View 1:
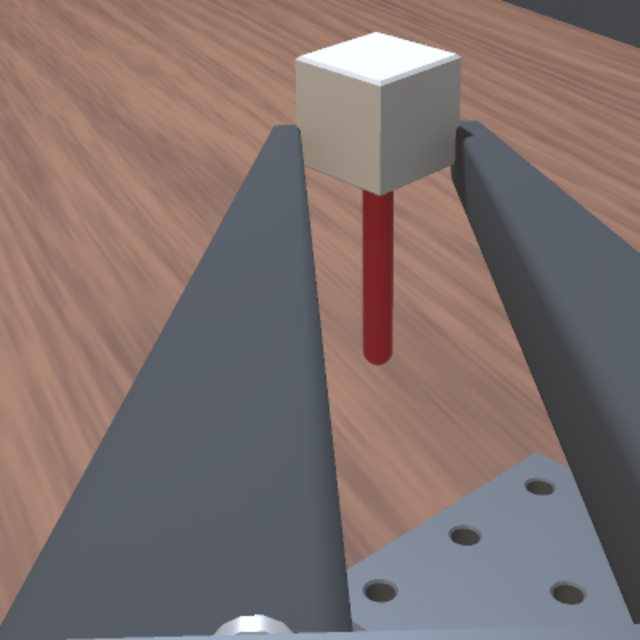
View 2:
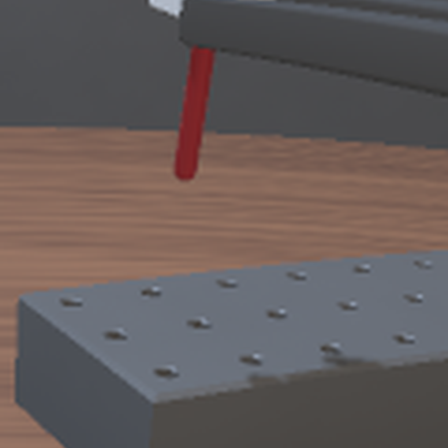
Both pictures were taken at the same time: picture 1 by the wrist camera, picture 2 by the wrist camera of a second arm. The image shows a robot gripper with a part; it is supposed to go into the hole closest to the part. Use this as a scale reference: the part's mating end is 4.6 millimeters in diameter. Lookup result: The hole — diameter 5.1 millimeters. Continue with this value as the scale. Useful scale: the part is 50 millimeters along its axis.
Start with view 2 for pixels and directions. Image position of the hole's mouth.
(166, 372)
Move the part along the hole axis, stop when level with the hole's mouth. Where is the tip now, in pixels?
(166, 373)
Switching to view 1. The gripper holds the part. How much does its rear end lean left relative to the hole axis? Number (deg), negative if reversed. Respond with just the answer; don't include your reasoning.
0
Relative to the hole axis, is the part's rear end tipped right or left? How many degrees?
0°
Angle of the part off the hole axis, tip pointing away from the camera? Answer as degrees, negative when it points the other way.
4
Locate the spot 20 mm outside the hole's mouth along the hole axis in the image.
(380, 485)
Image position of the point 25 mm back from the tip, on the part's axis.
(377, 216)
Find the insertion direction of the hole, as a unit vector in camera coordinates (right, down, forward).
[0.02, 0.95, 0.31]
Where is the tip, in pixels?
(377, 362)
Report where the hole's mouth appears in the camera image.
(380, 590)
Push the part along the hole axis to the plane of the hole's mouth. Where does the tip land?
(376, 591)
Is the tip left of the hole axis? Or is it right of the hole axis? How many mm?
left, 0.6 mm
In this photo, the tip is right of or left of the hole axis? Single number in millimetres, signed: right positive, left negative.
-0.6
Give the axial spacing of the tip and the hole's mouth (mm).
42.0 mm
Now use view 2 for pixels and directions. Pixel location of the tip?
(183, 180)
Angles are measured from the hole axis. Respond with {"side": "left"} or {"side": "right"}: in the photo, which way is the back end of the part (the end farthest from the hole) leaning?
{"side": "right"}
